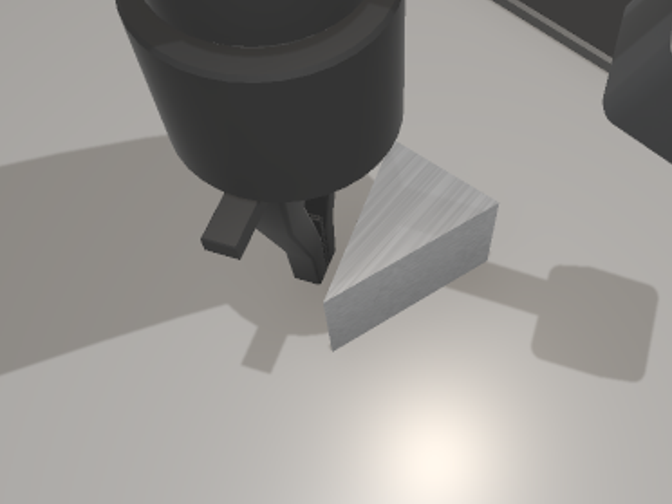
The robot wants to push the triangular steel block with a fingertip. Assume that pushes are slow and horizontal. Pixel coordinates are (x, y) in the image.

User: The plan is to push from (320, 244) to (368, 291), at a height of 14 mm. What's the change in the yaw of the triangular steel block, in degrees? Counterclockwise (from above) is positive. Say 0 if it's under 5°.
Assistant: 23
